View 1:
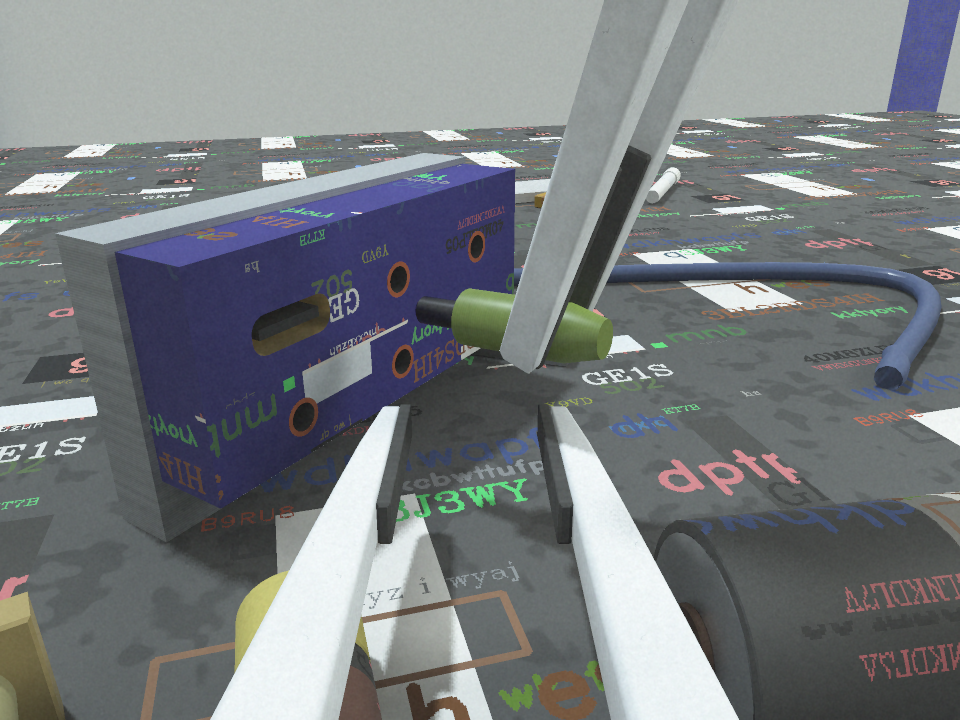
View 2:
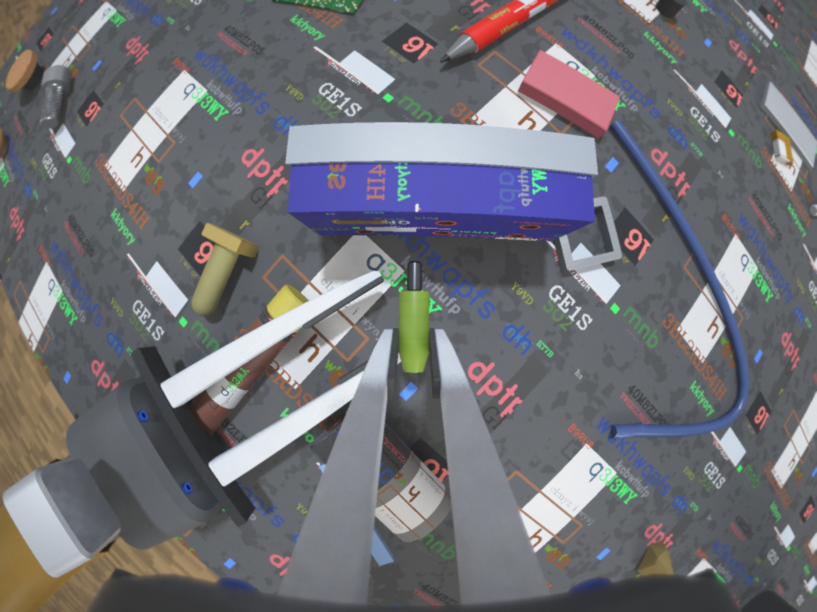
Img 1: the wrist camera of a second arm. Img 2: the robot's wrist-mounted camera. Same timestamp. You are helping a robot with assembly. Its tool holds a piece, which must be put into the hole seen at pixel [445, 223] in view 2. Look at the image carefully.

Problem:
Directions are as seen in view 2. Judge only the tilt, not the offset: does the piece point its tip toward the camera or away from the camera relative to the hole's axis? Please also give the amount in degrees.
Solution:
Away, 3°

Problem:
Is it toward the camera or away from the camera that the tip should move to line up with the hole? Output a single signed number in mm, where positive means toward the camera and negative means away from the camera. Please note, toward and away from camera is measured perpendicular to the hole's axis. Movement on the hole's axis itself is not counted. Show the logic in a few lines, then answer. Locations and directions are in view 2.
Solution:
View 2: tip at (414, 261), hole at (445, 223)
View 1: tip at (420, 309), hole at (398, 279)
Let g be the gap along the axis, d the offset away from view 2's camera, and s the offset to the right in view 2
s ≈ -10.9 mm
In view 2 it looks 13.9 mm out along the axis: 0.98 g + 0.21 d + 0.01 s = 13.9
In view 1 it looks 4.9 mm across the axis (down is positive): 0.91 d - 0.41 s = 4.9
Solving: g = 14.2 mm, d = 0.5 mm
Answer: 0.5
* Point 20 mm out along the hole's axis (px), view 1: (475, 294)
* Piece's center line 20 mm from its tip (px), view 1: (508, 323)
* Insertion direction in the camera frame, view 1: [-0.84, -0.21, 0.50]
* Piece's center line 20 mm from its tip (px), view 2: (414, 317)
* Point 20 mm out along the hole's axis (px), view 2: (445, 278)
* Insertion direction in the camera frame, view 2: [0.02, -1.00, 0.01]
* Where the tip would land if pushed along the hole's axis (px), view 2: (415, 222)
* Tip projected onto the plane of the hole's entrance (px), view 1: (366, 296)

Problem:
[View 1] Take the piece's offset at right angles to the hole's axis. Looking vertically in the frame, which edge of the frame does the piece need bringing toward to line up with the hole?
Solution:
The top edge

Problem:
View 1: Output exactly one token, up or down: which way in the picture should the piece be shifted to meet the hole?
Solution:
up

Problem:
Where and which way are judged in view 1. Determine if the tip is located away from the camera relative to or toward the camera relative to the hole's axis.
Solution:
Toward

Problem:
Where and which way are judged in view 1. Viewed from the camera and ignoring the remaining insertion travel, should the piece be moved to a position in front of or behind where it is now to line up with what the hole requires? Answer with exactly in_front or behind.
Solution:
behind
